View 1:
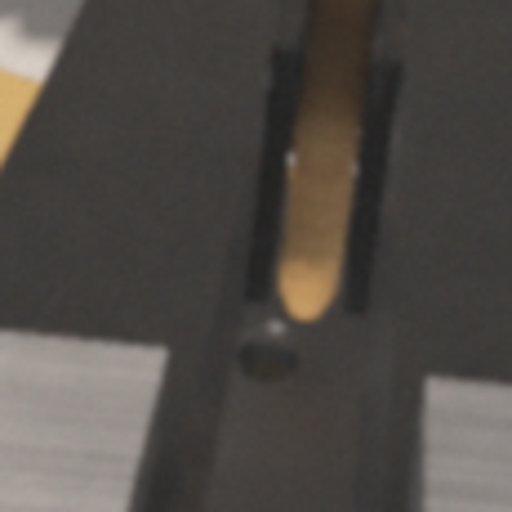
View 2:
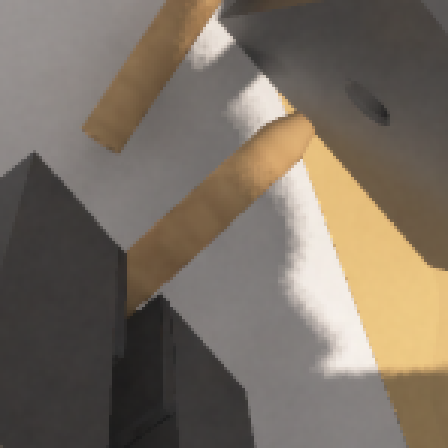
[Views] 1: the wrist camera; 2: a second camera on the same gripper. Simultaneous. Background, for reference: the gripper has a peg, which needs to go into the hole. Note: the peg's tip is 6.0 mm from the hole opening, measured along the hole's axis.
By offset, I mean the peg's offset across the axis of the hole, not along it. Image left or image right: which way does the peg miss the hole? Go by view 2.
Image left
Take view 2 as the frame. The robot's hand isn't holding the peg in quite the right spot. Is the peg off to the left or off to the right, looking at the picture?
It's off to the left.
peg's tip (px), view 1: (305, 305)
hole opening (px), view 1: (269, 351)
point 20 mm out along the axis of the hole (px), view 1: (272, 215)
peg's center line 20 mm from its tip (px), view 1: (325, 154)
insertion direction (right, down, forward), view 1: [-0.12, 0.72, 0.69]
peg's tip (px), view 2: (304, 122)
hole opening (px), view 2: (367, 103)
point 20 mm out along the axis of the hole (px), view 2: (233, 241)
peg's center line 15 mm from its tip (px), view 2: (196, 220)
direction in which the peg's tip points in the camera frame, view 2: [0.73, -0.68, 0.10]
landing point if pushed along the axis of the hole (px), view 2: (344, 81)
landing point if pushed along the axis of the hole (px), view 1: (303, 343)
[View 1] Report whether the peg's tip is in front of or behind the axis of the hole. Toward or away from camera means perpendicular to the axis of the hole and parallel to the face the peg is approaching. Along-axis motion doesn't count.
behind
